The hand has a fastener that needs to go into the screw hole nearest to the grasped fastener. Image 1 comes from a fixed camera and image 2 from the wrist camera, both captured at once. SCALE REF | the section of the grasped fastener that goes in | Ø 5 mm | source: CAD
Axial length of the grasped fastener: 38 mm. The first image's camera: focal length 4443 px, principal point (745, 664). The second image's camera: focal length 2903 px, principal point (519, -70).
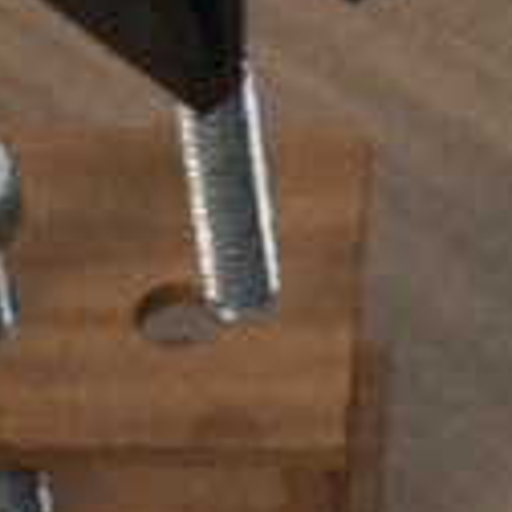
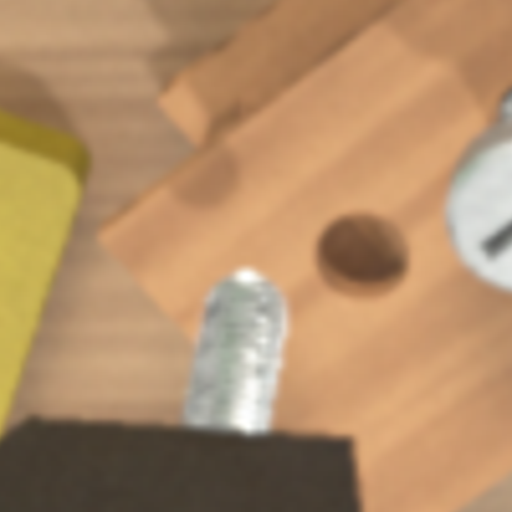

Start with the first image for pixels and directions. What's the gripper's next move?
Swing the fastener's tail end 3° to the near side, pivoting on its tip. Shift the fastener 5 mm left and 5 mm to the far side. Then guide it straight in.
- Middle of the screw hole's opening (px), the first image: (176, 315)
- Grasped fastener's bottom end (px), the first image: (240, 295)
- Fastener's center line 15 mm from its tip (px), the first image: (219, 134)
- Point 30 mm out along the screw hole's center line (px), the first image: (131, 10)
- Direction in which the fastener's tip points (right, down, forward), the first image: [0.01, 0.63, 0.78]
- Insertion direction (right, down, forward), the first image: [-0.01, 0.58, 0.81]
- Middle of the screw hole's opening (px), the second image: (362, 256)
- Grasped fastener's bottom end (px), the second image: (246, 306)
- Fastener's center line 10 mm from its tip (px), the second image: (231, 387)
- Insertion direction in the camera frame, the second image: [0.04, -0.31, 0.95]
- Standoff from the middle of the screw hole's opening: 7 mm
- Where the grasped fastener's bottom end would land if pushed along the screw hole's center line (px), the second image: (259, 260)
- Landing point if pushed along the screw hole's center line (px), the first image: (249, 358)
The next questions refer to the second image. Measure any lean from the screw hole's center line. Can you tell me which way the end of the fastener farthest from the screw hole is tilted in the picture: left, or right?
Right
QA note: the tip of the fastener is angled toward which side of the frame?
Left
